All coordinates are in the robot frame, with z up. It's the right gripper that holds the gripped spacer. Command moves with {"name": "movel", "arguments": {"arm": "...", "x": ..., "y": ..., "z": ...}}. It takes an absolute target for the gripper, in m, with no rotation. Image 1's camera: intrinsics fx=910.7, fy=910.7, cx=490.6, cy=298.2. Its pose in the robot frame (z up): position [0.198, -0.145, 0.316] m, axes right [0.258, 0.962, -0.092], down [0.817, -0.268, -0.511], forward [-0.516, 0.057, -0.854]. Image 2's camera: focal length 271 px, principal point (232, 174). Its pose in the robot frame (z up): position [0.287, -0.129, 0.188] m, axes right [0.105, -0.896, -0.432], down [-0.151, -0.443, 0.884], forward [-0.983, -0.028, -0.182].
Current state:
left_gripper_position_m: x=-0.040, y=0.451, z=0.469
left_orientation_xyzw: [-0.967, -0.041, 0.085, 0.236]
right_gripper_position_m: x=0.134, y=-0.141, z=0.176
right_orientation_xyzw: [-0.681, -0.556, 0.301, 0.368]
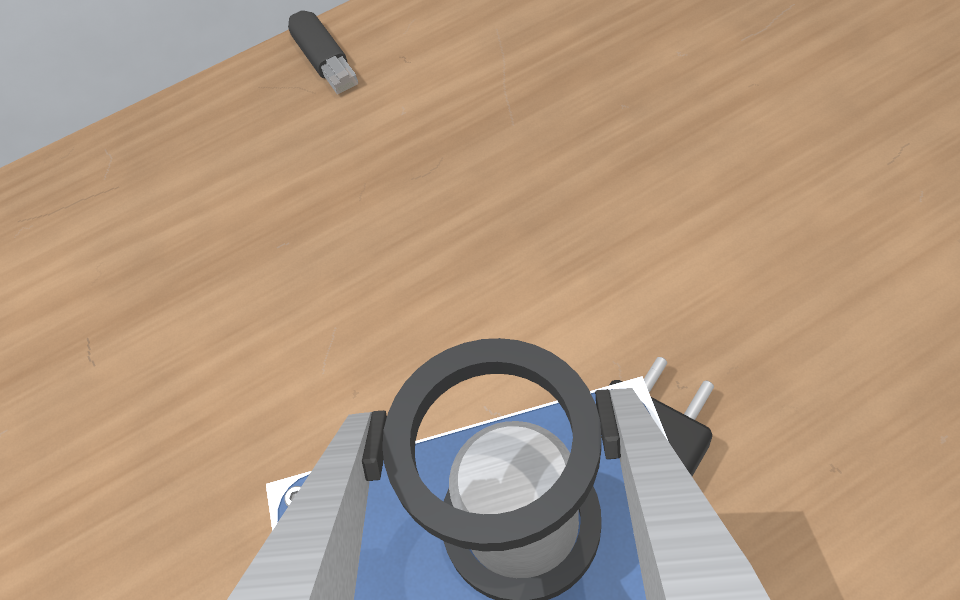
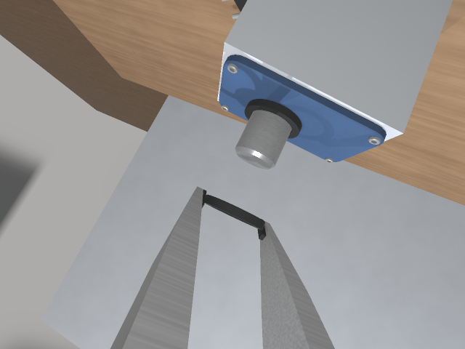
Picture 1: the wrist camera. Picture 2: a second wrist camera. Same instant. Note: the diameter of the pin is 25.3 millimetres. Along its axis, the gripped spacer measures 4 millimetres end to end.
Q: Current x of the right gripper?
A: 0.134 m
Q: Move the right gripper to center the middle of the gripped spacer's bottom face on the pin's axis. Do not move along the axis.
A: {"name": "movel", "arguments": {"arm": "right", "x": 0.129, "y": -0.139, "z": 0.176}}
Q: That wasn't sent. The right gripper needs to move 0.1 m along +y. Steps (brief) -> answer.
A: Now at x=0.134, y=-0.141, z=0.176
Move by x=0.000, y=0.100, z=0.000
x: 0.134 + 0.000 = 0.134
y: -0.141 + 0.100 = -0.041
z: 0.176 + 0.000 = 0.176
Final answer: {"name": "movel", "arguments": {"arm": "right", "x": 0.134, "y": -0.041, "z": 0.176}}
